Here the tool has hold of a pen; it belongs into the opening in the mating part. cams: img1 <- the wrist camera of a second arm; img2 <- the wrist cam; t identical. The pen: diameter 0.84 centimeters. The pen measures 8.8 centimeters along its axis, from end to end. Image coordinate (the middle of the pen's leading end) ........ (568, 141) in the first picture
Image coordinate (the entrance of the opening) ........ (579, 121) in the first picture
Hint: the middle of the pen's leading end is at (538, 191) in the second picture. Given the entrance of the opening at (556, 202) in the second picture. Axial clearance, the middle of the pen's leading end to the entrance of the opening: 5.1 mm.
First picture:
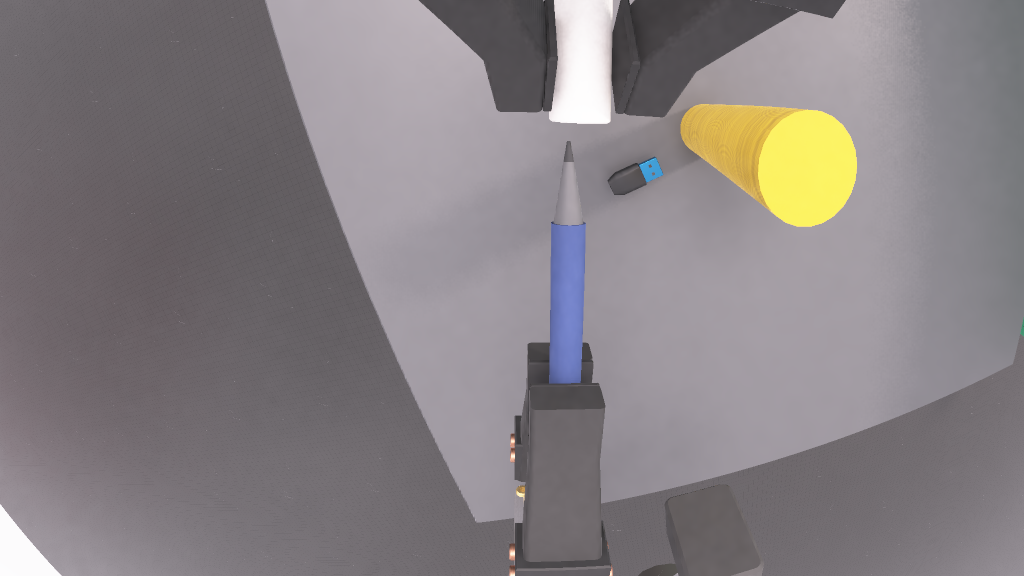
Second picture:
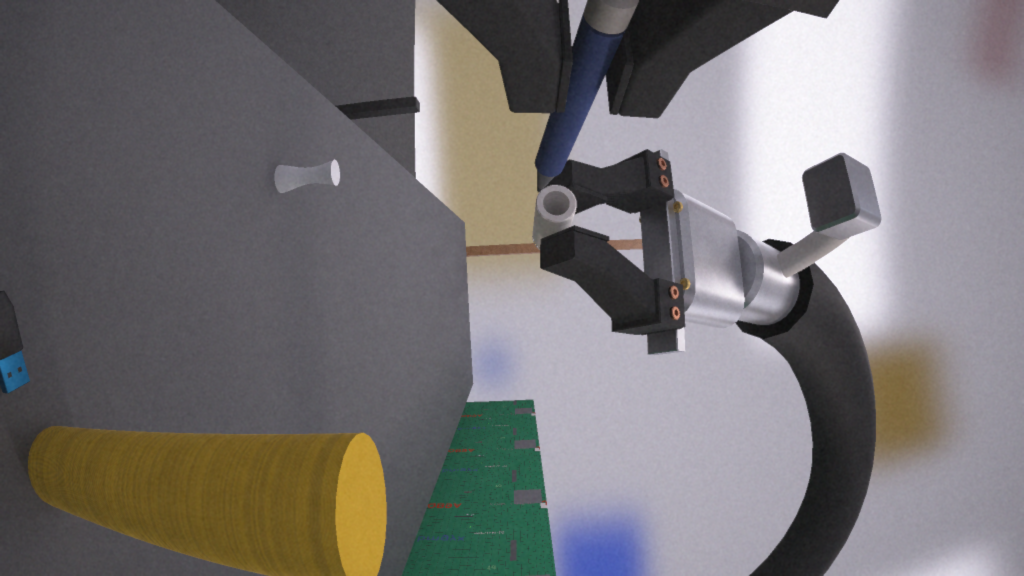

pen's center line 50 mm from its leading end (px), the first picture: (566, 340)
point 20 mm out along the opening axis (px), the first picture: (577, 208)
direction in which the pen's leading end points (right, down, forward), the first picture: [-0.01, -0.96, -0.28]
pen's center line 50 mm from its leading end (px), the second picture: (572, 104)
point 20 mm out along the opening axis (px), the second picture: (561, 175)
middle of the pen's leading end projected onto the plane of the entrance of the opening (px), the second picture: (537, 198)
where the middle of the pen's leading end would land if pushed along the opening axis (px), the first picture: (569, 119)
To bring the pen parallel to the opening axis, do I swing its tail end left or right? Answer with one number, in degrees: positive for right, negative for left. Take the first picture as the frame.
-1
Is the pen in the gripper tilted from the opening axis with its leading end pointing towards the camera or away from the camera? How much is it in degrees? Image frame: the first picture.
away, 6°
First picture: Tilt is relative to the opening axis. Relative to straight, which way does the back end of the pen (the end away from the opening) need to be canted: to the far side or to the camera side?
Far side
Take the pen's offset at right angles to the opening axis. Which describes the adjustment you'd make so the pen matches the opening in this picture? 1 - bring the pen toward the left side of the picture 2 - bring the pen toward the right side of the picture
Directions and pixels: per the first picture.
2
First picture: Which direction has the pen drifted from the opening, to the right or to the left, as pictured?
It has drifted to the left.
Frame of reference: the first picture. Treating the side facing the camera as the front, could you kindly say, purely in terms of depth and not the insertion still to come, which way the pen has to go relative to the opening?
Toward the front
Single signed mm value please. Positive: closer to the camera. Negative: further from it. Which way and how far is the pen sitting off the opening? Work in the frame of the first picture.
-5.9
